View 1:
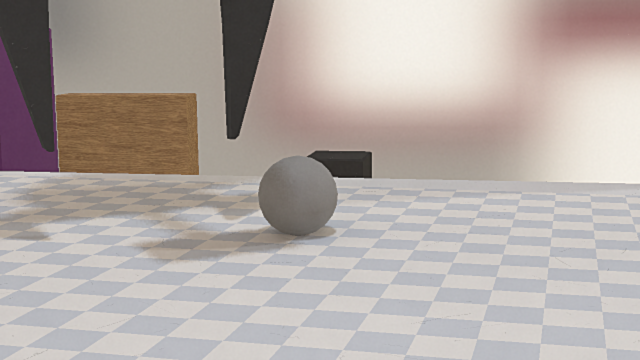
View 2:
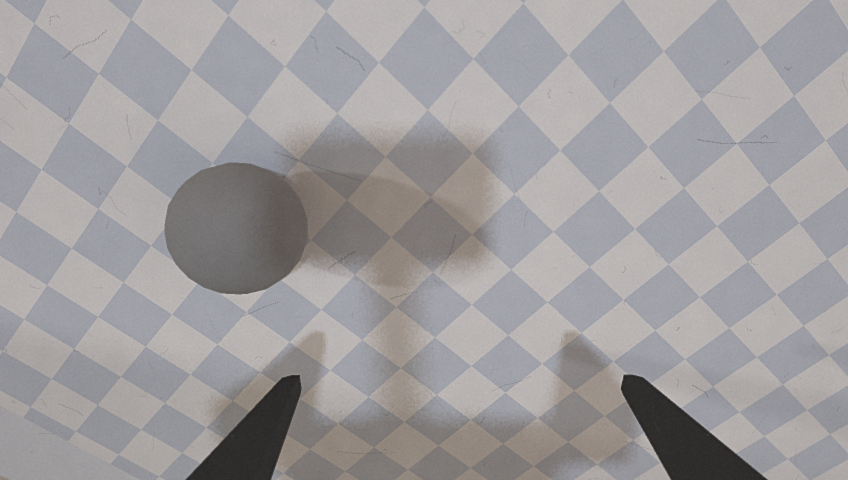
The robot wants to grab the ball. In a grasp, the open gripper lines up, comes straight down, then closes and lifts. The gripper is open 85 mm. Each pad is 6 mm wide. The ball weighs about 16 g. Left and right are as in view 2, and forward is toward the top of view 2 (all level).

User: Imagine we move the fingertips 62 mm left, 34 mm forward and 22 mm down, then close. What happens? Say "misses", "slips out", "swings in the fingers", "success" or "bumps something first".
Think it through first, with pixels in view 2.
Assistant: Open fingertips: [86, 230] and [388, 230]
Their height above the table: 21 mm
Way in: clear.
The fingers overlap it by 16 mm from their tips.
Width at the pads: 36 mm
Once gripped, the pads press on it about 10° from head-on.
Weight: about 16 g
Center of mass: [240, 228], 1 mm horizontally from the middle of where it's gripped
The pads can hold that.
Answer: success
